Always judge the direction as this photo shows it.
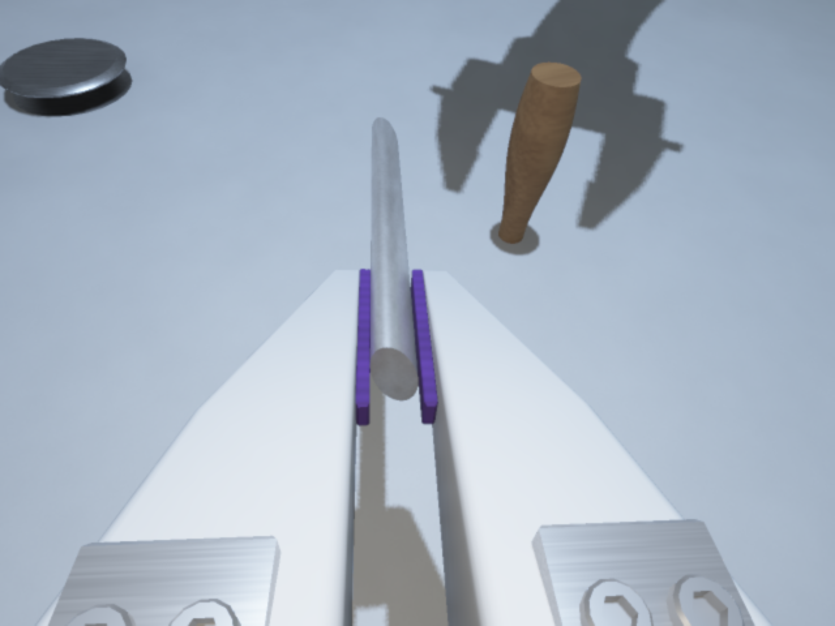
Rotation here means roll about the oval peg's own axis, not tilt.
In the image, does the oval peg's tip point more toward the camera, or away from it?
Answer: away
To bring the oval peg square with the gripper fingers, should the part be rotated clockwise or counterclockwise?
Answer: clockwise
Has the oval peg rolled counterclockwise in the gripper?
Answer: yes
